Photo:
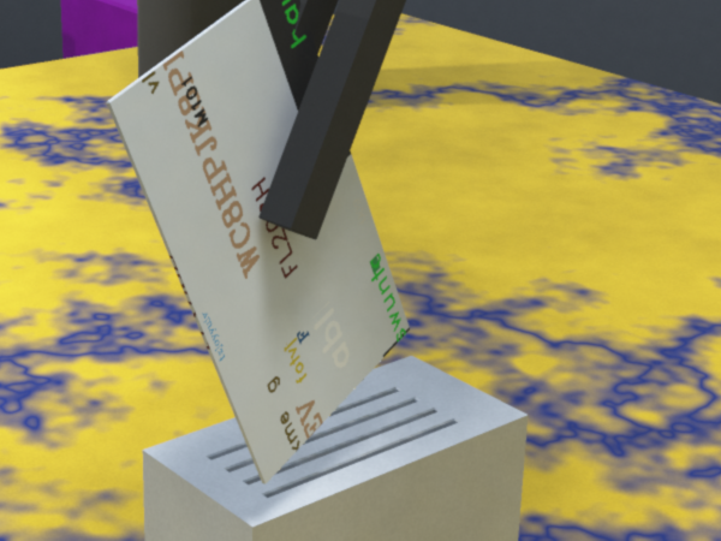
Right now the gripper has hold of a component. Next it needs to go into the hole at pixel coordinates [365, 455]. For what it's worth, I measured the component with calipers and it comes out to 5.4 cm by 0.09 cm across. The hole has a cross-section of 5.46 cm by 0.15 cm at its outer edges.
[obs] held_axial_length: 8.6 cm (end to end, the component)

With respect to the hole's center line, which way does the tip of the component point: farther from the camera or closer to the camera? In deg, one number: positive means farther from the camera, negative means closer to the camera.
7

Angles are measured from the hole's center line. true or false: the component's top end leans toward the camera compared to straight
true

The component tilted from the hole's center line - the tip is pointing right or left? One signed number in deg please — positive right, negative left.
18

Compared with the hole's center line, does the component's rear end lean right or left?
Left

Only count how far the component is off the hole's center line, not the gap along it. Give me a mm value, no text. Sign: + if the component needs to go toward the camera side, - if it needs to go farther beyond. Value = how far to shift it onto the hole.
-5.7

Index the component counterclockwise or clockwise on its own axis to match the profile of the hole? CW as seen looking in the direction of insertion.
Clockwise

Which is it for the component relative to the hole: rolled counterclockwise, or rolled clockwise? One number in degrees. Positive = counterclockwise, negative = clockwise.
13
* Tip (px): [340, 403]
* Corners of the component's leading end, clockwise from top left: [403, 333], [406, 333], [270, 480], [266, 479]
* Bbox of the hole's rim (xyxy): [266, 420, 456, 495]
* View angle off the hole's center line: 61°
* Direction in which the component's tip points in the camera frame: [0.30, 0.84, 0.45]
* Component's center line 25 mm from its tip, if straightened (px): [343, 293]
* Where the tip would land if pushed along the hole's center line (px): [338, 468]
